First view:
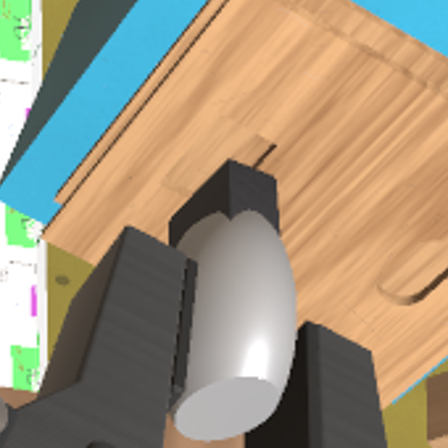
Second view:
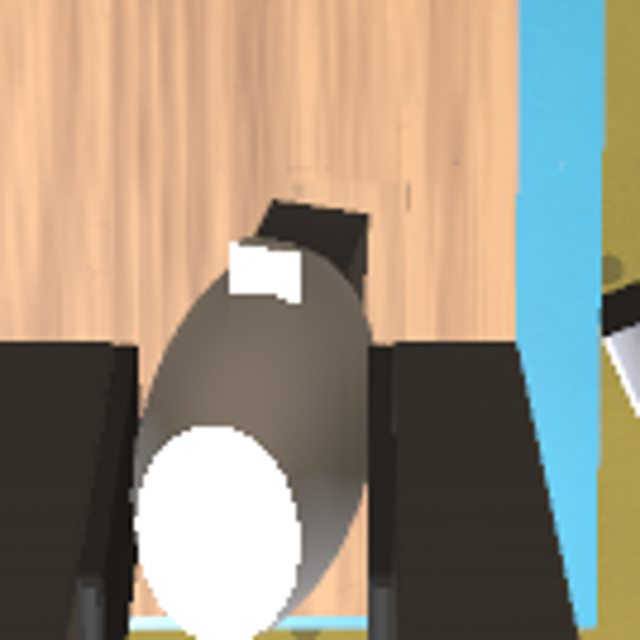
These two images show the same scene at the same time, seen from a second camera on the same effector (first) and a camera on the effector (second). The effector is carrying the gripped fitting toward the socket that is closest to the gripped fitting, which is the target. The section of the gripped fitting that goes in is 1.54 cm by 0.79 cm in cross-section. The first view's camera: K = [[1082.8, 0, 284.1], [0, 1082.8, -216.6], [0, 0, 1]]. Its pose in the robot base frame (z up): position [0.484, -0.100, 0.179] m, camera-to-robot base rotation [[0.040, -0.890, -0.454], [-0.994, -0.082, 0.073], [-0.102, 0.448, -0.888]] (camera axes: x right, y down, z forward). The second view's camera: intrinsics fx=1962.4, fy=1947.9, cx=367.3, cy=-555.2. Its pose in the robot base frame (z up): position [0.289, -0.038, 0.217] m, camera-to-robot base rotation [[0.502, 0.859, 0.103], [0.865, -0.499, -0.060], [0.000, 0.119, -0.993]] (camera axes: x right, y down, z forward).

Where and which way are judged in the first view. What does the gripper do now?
Swing the gripped fitting's rear end 11° left and 4° to the near side, pivoting on its tip. Turn it 3° counterclockwise, as seen from its rear end. Shift the gripped fitting 1.6 mm left and 2.0 mm to the near side. Then slide it straight in.
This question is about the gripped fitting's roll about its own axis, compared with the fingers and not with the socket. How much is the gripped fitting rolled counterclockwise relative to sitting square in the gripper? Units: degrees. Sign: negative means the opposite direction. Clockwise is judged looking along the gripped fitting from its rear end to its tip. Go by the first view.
-3
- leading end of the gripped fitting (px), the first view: (222, 196)
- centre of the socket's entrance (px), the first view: (216, 164)
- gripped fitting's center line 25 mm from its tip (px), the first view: (225, 371)
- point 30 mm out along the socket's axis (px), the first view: (177, 355)
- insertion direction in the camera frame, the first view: [0.10, -0.45, 0.89]
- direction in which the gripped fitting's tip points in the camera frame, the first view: [-0.07, -0.54, 0.84]
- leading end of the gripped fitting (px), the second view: (318, 292)
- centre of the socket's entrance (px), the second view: (346, 282)
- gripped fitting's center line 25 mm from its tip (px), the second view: (235, 490)
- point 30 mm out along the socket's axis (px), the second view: (342, 525)
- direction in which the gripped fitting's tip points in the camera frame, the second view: [0.20, -0.12, 0.97]
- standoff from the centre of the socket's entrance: 3.6 mm
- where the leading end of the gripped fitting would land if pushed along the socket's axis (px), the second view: (319, 268)
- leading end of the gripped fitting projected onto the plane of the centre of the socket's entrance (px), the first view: (225, 176)
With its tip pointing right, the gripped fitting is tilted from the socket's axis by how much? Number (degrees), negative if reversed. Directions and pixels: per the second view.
+11
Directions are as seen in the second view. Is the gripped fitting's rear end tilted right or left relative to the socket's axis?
left
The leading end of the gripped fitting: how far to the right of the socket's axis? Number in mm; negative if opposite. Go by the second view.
-2.3
